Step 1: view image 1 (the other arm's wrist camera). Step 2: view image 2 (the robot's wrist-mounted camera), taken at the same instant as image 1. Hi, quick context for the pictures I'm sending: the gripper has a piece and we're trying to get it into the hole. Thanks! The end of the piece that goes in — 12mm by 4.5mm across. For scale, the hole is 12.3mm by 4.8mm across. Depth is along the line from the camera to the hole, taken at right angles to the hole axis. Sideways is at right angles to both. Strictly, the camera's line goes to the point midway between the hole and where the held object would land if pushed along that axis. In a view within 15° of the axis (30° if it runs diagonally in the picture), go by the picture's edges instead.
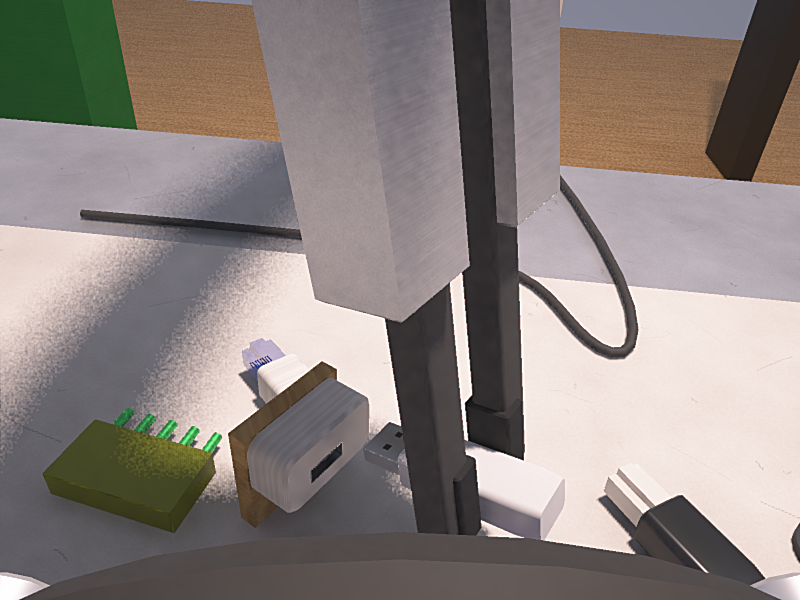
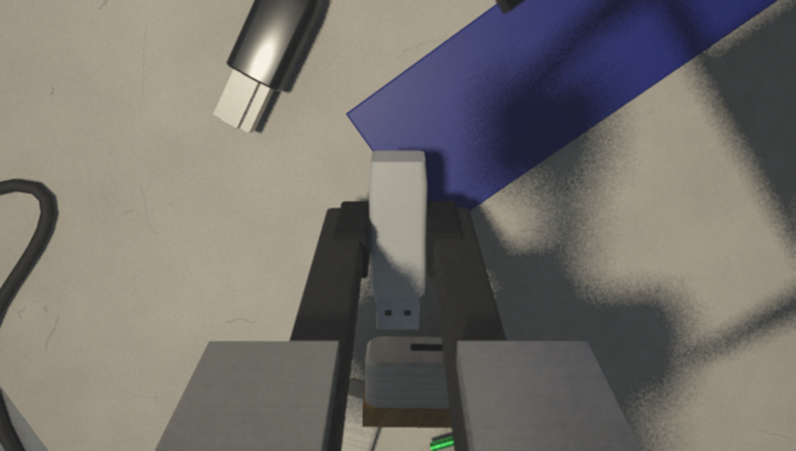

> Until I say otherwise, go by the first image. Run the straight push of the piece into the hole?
No. Tilt the piece's back end 7.1 degrees toward the bottom of the picture and 9.3 degrees away from the viewer, pivoting on its tip. Move the piece 11.6 mm toward the bottom of the picture and 1.0 mm toward the viewer. Then guide it straight in.
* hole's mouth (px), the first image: (327, 462)
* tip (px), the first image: (377, 440)
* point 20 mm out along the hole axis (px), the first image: (386, 500)
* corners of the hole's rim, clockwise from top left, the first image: (311, 470), (341, 442), (341, 454), (311, 482)
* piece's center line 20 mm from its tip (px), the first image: (440, 465)
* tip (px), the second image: (397, 325)
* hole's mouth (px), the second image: (431, 347)
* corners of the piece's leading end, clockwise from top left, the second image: (377, 321), (418, 321), (419, 330), (376, 330)
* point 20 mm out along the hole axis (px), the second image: (433, 282)
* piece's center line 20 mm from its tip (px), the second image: (397, 262)
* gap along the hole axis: 9.0 mm
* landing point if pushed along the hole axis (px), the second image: (397, 355)
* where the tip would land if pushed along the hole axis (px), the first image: (351, 425)
